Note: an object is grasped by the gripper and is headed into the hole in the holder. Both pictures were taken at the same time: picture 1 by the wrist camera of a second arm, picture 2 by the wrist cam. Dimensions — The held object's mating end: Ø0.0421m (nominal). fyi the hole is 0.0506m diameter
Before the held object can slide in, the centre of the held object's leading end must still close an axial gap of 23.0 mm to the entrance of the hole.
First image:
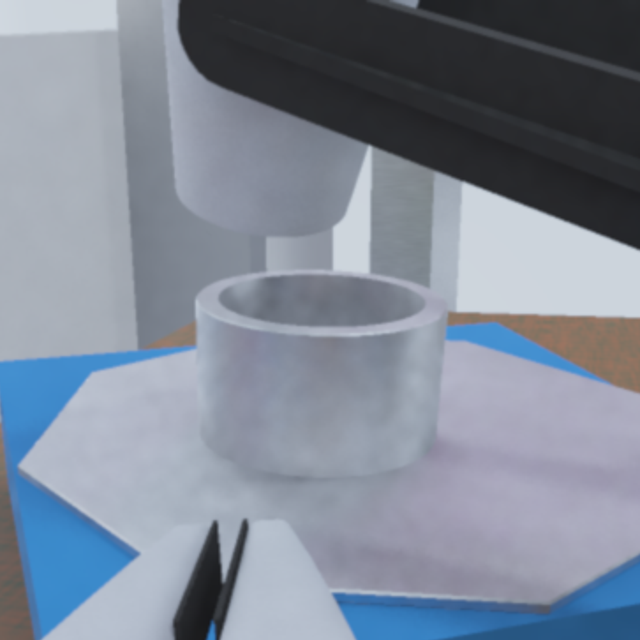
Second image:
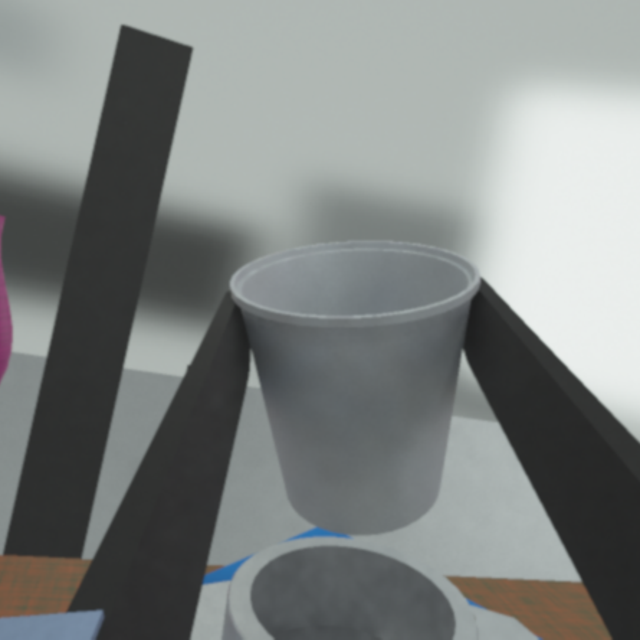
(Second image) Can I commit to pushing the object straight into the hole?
Not yet. Swing the object's back end 9 degrees right and 16 degrees away from the camera, pivoting on its leading end. Move the object 17.4 mm towards the camera. Then slide it straight in.
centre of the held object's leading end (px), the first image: x=262, y=194
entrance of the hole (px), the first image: x=321, y=298
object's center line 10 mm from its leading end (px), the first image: x=267, y=154
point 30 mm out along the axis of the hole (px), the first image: x=326, y=170
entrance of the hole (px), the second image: x=353, y=599
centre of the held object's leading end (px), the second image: x=362, y=480
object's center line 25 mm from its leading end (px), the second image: x=359, y=399
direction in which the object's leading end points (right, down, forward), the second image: [0.04, 0.95, 0.31]
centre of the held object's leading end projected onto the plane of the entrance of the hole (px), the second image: x=351, y=561
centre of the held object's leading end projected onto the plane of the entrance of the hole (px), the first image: x=261, y=287
